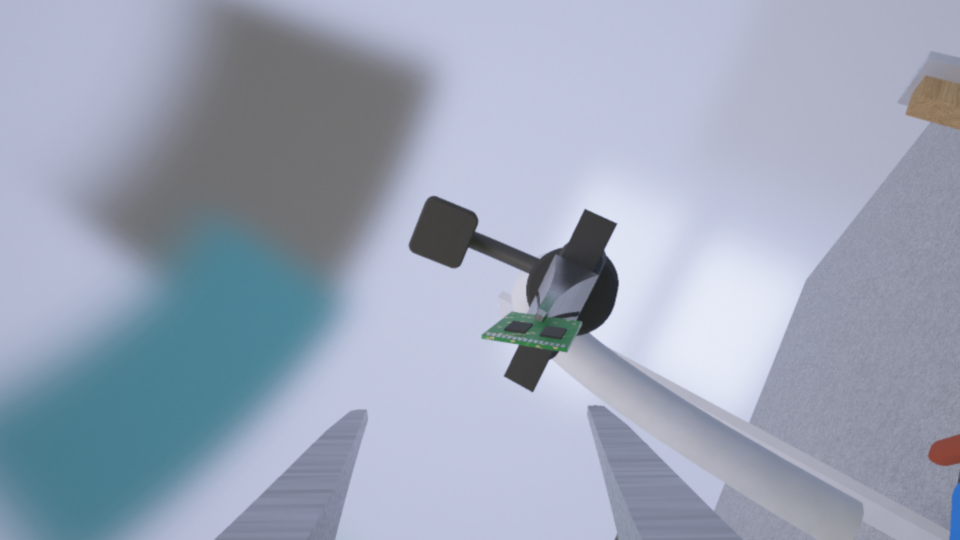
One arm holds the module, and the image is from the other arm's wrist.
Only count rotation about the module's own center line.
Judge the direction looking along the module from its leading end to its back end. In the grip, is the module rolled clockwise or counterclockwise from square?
counterclockwise

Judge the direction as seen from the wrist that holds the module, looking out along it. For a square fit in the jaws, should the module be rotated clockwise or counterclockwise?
counterclockwise

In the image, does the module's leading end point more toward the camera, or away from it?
toward
